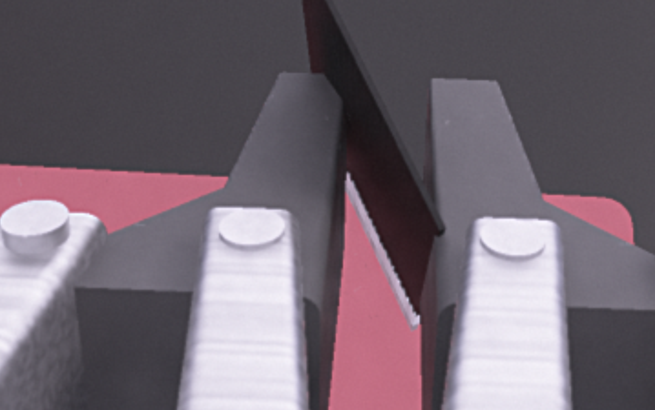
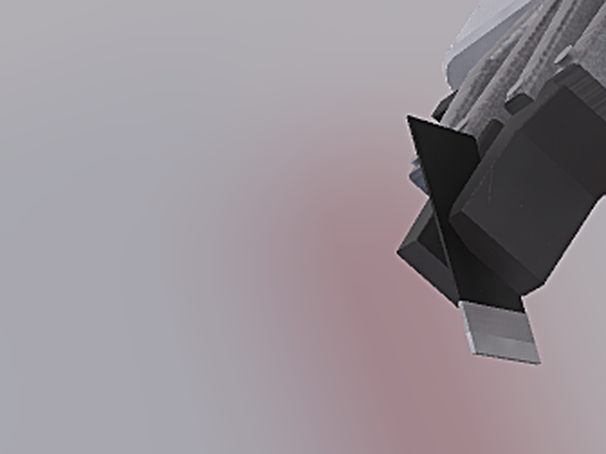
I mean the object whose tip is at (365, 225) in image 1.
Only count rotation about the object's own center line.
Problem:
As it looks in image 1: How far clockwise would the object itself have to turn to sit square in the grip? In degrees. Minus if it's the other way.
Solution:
27
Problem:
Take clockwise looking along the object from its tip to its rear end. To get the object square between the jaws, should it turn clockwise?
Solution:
No
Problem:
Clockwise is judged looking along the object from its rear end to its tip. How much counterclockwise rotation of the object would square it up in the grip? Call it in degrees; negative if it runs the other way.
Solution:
-27
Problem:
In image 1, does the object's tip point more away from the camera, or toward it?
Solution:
Away
